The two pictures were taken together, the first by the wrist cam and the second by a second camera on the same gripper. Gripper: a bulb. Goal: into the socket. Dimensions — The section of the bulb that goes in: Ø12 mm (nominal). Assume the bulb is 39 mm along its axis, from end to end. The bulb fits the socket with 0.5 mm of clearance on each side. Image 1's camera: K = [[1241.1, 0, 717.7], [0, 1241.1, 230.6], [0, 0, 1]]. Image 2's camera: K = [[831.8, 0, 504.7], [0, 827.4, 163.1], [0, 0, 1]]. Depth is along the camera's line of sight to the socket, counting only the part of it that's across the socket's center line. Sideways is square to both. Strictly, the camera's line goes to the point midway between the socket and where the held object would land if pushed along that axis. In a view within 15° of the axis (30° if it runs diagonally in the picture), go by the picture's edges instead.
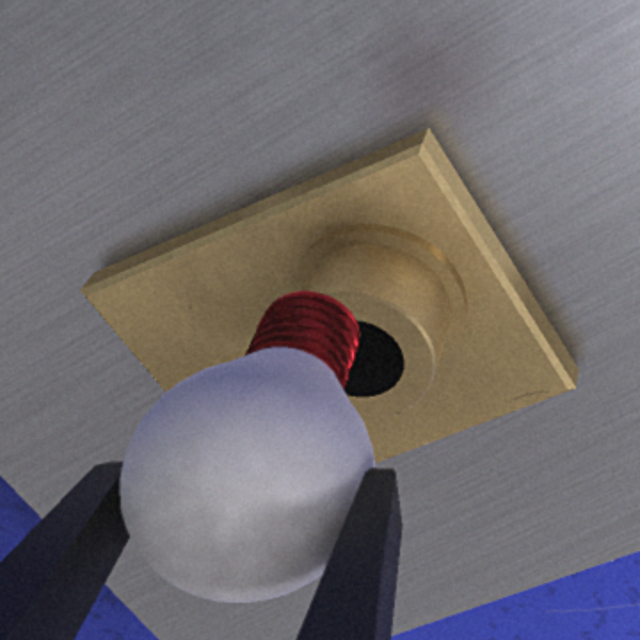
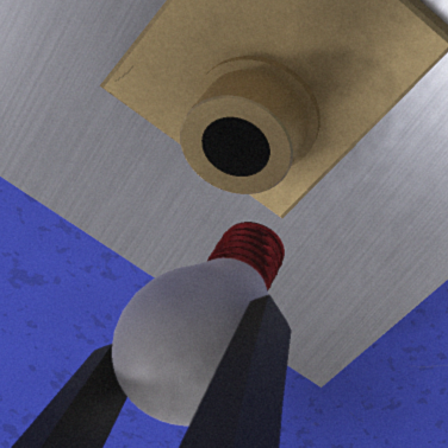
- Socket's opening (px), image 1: [356, 359]
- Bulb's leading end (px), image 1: [312, 328]
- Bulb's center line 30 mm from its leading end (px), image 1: [242, 501]
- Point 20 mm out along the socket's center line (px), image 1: [317, 454]
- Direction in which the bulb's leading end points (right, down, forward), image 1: [-0.05, -0.51, 0.86]
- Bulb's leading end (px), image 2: [254, 246]
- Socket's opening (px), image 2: [236, 147]
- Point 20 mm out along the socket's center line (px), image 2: [199, 202]
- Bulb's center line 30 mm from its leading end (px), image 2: [190, 358]
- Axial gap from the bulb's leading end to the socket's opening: 13.8 mm
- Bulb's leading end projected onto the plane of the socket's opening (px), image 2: [274, 207]
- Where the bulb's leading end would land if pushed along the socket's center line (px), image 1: [340, 269]
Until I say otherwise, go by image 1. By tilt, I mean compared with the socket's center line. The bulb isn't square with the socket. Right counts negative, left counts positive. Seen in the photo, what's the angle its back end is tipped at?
-2°
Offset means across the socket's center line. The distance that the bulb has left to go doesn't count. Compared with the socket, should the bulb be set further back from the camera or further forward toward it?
Further back
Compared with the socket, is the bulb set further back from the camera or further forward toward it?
Further forward
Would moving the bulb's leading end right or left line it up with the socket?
Right
